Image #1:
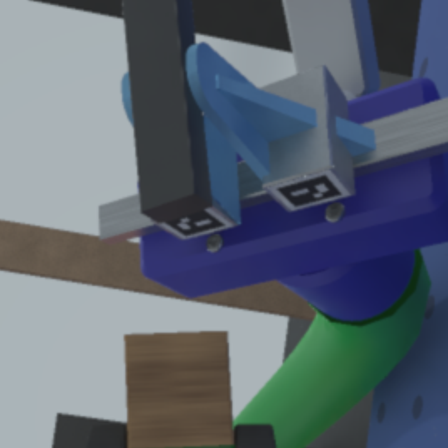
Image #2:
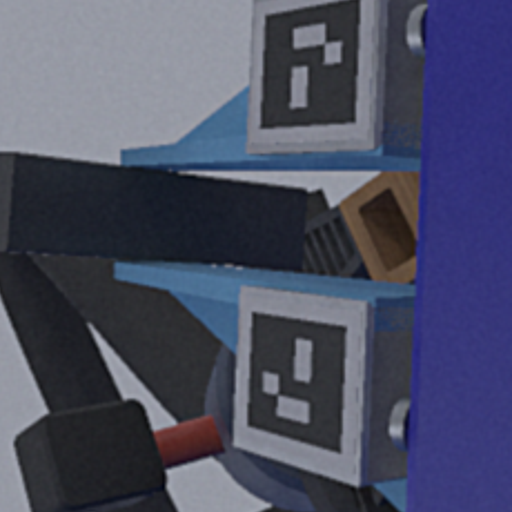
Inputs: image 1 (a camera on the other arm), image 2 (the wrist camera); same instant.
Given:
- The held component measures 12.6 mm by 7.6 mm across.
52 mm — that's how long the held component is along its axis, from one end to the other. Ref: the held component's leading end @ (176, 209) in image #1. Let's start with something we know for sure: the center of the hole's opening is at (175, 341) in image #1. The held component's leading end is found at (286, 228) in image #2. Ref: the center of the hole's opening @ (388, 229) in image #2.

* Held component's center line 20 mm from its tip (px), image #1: (167, 114)
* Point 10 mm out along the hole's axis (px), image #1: (173, 290)
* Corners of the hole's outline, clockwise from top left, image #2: (356, 208), (390, 185), (422, 252), (386, 273)
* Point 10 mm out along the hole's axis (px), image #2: (349, 227)
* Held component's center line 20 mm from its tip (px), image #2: (186, 218)
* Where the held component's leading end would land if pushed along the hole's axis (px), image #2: (398, 233)
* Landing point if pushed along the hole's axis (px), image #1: (183, 343)

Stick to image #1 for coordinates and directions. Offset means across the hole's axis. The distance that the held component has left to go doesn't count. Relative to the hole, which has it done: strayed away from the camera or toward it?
away

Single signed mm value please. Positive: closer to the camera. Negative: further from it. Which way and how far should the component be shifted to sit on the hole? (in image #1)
1.5

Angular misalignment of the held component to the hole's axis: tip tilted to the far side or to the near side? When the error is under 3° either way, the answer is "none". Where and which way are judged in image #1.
none

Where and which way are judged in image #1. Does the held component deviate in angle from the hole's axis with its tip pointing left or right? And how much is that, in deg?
3° right

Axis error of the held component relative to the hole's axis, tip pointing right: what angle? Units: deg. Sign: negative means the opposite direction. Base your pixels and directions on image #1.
3

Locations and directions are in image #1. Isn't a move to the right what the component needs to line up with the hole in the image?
No

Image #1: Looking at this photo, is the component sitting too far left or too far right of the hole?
It's sitting too far right.

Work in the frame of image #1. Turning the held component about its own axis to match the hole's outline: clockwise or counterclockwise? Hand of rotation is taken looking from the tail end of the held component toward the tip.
Counterclockwise
